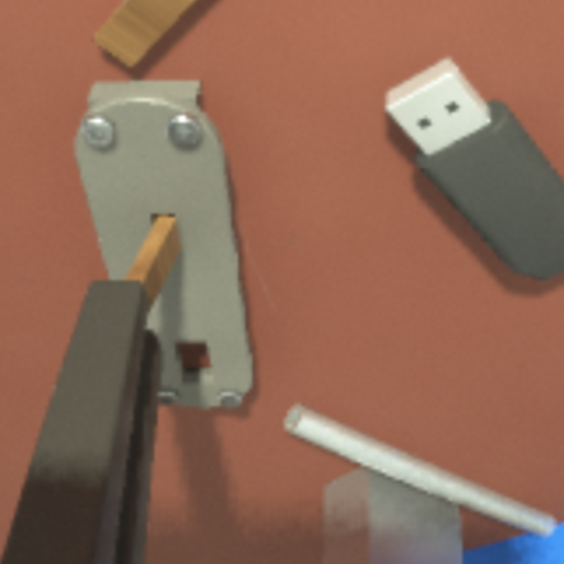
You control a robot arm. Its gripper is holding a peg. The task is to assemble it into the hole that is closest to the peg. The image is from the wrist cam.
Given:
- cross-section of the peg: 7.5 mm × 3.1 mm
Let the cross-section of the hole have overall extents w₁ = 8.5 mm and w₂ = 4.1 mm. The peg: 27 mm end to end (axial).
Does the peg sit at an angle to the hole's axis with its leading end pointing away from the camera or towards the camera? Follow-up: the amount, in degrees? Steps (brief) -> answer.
Leading end at (171, 229)
10 mm back along its center line: (150, 270)
If it were straight, that would be at (163, 271)
The difference has a component of 2.7 px away from the camera
At about 3.89 px/mm, that's 2.7 / 3.89 = 0.7 mm
Its rear end leans asin(0.7 / 10) = 4° that way, so its leading end points towards the camera
Final answer: towards, 4°
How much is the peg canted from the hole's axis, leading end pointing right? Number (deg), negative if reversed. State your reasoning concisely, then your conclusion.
Leading end at (171, 229)
10 mm back along its center line: (150, 270)
If it were straight, that would be at (163, 271)
The difference has a component of 12.8 px left
At about 5.91 px/mm, that's 12.8 / 5.91 = 2.2 mm
Its rear end leans asin(2.2 / 10) = 13° that way, so its leading end points right
Final answer: 13
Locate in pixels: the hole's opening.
(165, 231)
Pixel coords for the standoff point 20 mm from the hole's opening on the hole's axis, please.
(148, 319)
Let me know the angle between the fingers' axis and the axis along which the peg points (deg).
13°
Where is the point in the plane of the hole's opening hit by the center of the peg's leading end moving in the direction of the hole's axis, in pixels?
(172, 227)
